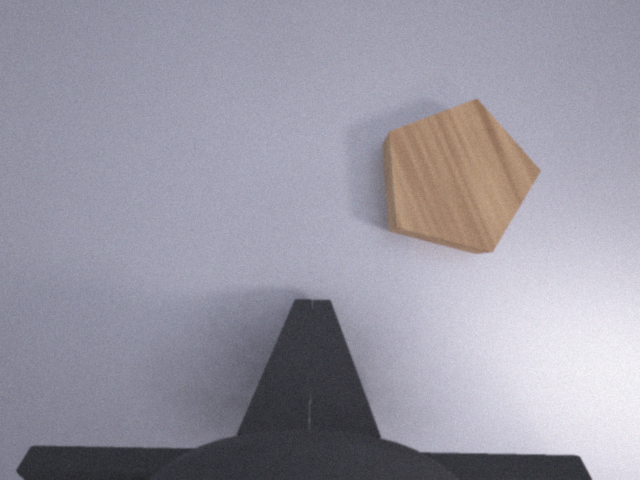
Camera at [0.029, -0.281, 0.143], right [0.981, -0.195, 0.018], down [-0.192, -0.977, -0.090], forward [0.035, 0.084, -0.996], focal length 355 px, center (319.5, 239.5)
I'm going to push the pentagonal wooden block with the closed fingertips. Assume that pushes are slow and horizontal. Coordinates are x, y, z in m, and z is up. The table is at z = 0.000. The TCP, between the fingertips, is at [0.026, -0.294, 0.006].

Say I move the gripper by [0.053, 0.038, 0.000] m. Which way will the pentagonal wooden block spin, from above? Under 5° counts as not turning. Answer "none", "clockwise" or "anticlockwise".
clockwise

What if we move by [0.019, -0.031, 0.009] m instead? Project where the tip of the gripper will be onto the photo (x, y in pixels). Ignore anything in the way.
[383, 389]

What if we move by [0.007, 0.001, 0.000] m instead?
[330, 300]

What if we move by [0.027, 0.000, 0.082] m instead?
[484, 326]

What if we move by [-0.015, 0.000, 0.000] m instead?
[273, 315]
